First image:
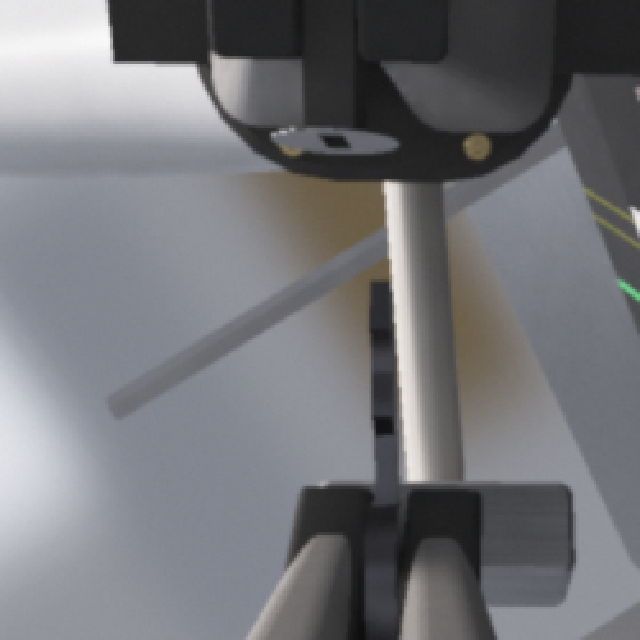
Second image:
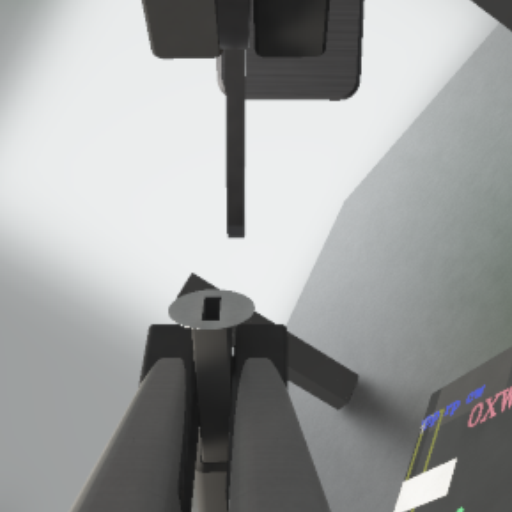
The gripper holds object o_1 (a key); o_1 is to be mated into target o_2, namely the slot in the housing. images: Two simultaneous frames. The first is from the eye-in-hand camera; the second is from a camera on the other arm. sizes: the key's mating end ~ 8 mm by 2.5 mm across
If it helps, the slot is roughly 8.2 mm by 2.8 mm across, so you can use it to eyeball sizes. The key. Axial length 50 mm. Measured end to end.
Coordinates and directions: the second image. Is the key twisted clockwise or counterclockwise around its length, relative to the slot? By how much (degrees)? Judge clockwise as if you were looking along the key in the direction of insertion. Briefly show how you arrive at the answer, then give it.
Across its tip, its midline runs from (227, 234) to (244, 235)
Matched to the slot, that would run from (227, 234) to (244, 235)
So it's rolled about 0°
=> 0°
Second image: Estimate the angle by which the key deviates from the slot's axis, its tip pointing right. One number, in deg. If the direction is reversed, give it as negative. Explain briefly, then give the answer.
Tip at (236, 234)
20 mm back along its center line: (236, 91)
If it were straight, that would be at (230, 91)
The difference has a component of 5.7 px right
At about 7.62 px/mm, that's 5.7 / 7.62 = 0.7 mm
Its back end leans asin(0.7 / 20) = 2° that way, so its tip points left
=> -2
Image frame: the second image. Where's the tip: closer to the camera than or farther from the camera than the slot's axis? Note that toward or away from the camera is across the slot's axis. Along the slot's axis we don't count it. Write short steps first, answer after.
The second image: tip at (236, 234), slot at (211, 308)
The first image: tip at (381, 281), slot at (335, 141)
Let g be the gap along the axis, d the offset away from the second image's camera, and s the offset to the right in the second image
s ≈ 4.4 mm
In the second image it looks 10.5 mm out along the axis: 0.89 g + 0.46 d - 0.01 s = 10.5
In the first image it looks 15.1 mm out along the axis: 0.98 g - 0.18 d - 0.04 s = 15.1
Solving: g = 14.6 mm, d = -5.3 mm
=> closer
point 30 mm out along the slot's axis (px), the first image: (334, 415)
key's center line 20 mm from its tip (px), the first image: (386, 452)
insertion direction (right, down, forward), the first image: [0.02, -0.99, -0.15]
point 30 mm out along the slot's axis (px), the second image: (199, 117)
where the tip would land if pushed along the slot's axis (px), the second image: (240, 323)
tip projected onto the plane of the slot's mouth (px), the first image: (382, 151)
